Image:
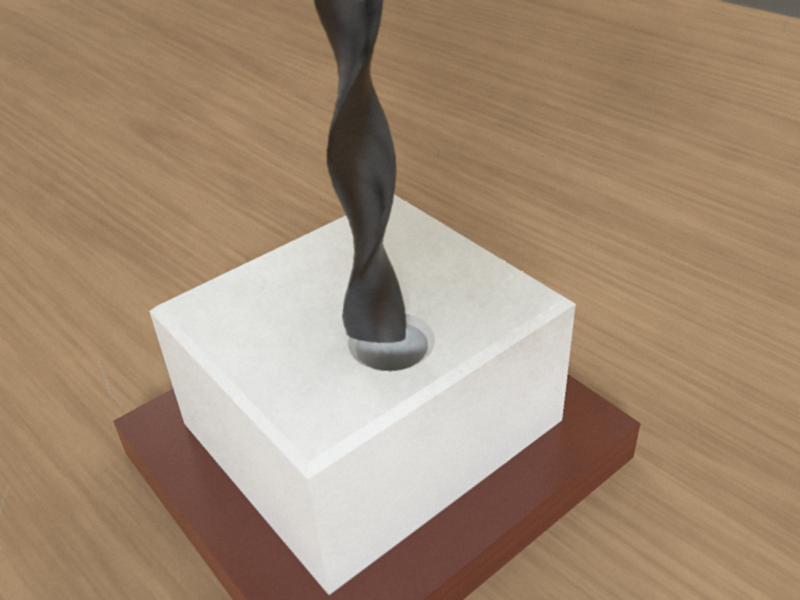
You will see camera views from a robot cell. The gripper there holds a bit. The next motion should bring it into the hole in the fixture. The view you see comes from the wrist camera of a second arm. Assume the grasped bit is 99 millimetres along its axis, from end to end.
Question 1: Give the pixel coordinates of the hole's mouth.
[391, 340]

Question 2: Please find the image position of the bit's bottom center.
[375, 335]

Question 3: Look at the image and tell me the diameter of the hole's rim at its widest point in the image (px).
73 px

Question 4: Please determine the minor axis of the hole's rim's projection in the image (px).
49 px

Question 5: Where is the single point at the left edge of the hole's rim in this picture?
[355, 343]

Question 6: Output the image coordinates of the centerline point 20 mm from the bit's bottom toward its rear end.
[364, 204]

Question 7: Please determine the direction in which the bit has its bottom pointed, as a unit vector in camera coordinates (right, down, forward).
[0.06, 0.91, 0.41]

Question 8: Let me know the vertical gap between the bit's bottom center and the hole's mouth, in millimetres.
1 mm

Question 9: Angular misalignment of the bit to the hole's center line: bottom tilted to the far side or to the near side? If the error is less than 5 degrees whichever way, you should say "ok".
Near side

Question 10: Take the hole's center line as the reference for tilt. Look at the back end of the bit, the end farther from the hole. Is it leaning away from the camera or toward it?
Away
